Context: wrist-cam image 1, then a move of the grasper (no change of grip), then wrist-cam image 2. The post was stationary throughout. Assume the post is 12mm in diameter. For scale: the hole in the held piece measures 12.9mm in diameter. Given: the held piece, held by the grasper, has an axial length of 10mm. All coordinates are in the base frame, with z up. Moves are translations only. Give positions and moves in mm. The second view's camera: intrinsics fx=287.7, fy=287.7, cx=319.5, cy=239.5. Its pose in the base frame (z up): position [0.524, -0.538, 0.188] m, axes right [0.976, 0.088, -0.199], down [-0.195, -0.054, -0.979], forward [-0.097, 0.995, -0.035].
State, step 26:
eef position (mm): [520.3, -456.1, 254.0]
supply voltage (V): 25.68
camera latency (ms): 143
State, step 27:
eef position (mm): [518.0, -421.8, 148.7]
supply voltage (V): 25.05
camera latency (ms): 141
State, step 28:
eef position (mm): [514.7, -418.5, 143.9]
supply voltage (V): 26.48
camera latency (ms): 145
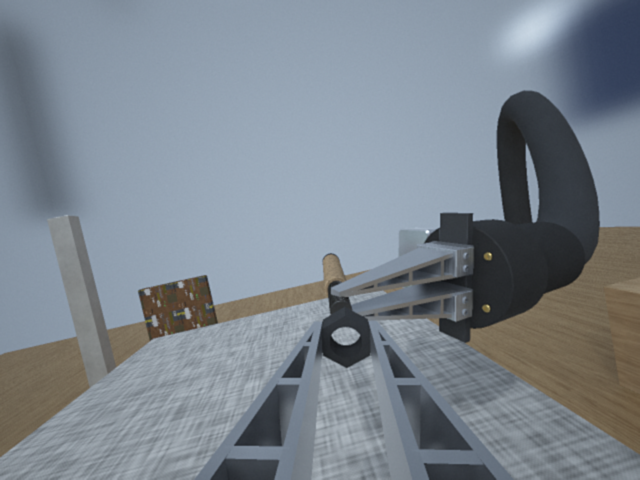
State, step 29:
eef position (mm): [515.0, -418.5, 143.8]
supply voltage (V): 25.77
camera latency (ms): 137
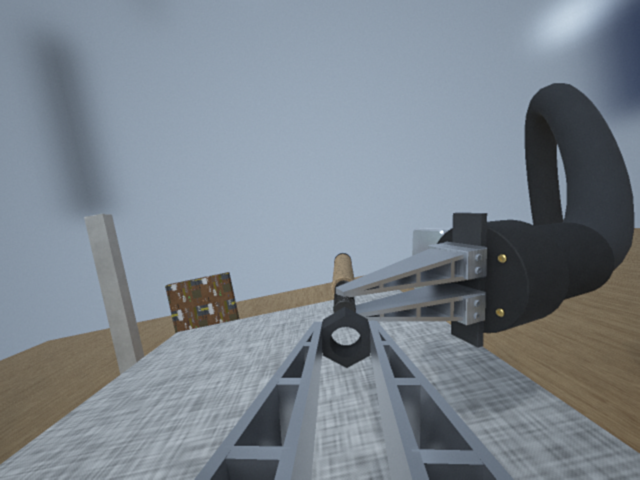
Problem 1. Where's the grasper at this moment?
[515.0, -418.5, 143.8]
